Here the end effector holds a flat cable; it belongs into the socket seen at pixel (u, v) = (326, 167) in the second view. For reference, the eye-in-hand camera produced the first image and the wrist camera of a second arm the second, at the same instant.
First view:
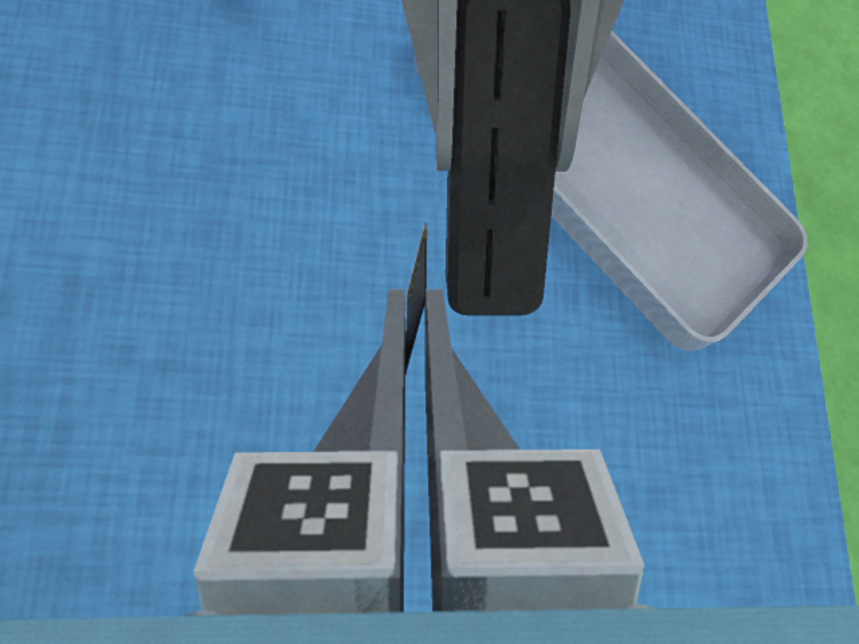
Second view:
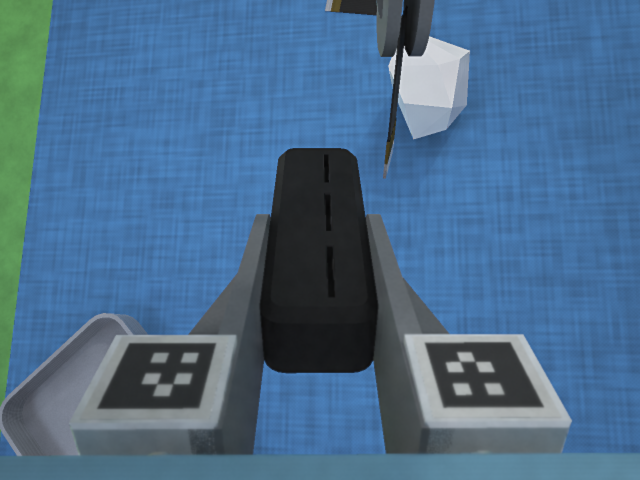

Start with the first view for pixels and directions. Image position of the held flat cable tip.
(417, 255)
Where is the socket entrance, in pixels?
(488, 264)
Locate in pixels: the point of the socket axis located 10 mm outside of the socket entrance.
(492, 282)
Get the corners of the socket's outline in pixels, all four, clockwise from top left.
(487, 230), (492, 230), (489, 297), (483, 297)
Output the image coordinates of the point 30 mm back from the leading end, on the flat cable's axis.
(415, 317)
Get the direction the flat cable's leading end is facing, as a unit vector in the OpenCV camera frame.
[0.00, -0.47, 0.88]
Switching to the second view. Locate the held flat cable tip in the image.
(388, 164)
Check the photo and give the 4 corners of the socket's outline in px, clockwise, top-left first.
(323, 153), (328, 153), (329, 181), (324, 181)
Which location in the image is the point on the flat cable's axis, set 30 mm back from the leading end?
(400, 48)
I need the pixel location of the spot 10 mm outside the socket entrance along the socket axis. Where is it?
(327, 132)
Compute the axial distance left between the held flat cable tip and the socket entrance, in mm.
2.5 mm
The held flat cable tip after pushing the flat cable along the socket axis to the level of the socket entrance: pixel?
(387, 172)
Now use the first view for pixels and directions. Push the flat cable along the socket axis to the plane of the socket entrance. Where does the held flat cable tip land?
(417, 251)
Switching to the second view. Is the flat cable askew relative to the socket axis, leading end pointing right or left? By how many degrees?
left, 1 deg
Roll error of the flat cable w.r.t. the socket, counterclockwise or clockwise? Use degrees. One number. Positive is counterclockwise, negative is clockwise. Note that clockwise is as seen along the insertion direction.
-13
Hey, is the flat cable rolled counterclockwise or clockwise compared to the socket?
clockwise
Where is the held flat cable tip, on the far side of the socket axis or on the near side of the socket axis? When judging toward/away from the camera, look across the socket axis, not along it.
near side
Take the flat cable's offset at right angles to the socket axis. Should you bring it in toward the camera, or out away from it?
Out away from it
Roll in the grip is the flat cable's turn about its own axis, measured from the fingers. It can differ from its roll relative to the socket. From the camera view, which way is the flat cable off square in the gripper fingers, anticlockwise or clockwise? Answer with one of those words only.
clockwise
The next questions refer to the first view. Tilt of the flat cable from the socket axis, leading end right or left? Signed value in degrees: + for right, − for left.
1
